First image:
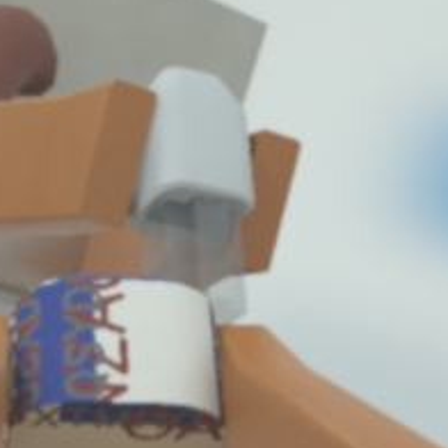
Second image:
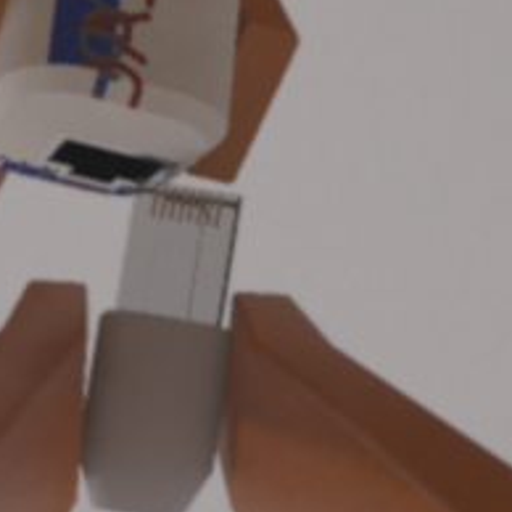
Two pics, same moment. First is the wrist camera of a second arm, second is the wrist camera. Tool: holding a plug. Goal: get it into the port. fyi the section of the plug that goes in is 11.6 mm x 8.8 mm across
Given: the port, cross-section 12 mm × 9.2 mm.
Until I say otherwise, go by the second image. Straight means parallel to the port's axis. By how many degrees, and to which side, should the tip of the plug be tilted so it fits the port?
3° to the left
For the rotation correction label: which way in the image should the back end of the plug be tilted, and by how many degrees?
Right, 3°
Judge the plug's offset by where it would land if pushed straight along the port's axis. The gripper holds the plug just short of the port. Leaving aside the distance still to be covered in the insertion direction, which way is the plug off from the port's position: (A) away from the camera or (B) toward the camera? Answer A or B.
A
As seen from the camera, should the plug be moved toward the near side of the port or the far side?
near
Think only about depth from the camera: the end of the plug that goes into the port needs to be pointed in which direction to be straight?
Away from the camera
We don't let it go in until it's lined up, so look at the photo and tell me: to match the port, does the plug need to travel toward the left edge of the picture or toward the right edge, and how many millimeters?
Toward the left edge, 9.4 mm
